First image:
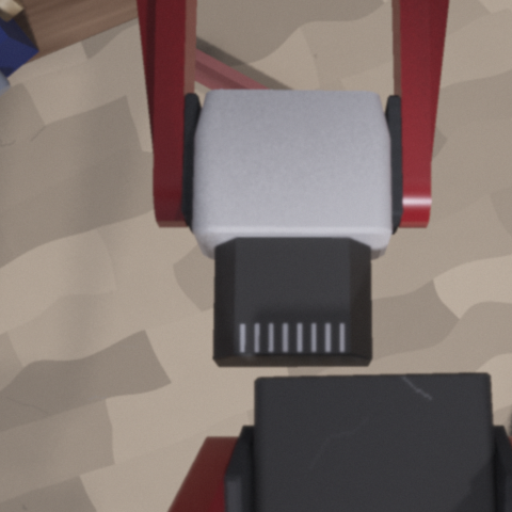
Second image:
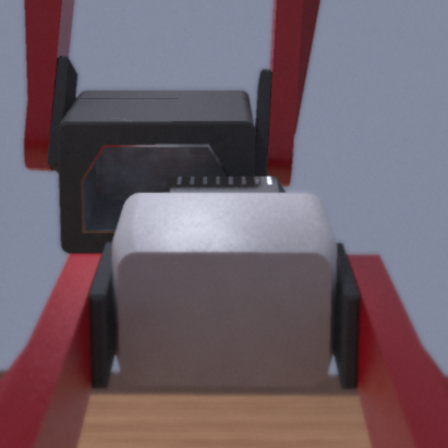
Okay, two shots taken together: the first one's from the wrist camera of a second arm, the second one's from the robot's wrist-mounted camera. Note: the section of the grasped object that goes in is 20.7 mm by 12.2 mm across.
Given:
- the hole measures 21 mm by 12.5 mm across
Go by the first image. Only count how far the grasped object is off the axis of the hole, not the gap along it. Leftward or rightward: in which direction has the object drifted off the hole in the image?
Leftward

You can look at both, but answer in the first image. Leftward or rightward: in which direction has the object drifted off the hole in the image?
Leftward

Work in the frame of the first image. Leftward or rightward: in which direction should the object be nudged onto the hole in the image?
Rightward

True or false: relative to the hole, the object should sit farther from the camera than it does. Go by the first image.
False

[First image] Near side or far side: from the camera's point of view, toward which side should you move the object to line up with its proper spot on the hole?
Near side
